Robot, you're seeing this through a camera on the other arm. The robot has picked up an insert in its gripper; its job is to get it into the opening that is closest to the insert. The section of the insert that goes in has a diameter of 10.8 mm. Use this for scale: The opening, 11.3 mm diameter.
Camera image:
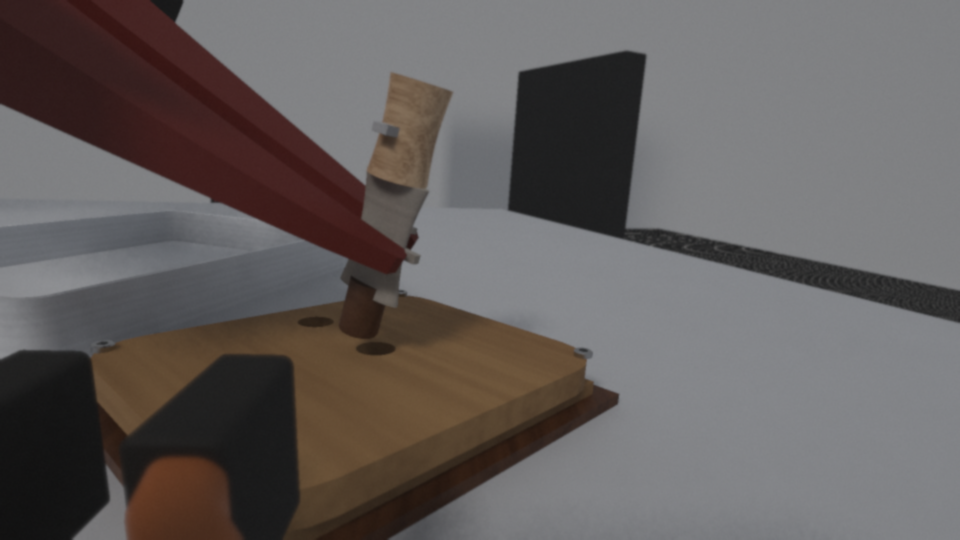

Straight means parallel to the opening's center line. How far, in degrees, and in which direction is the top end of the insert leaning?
12° to the right

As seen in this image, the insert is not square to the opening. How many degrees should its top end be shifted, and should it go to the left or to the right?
12 degrees, to the left

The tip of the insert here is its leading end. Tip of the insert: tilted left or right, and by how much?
Left by 12°

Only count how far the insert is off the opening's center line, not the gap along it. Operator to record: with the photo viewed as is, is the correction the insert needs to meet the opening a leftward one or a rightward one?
Rightward

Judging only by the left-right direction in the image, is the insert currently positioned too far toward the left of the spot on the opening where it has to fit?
Yes

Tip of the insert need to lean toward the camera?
Yes

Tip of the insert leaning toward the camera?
No

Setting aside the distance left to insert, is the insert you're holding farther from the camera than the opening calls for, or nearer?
Nearer
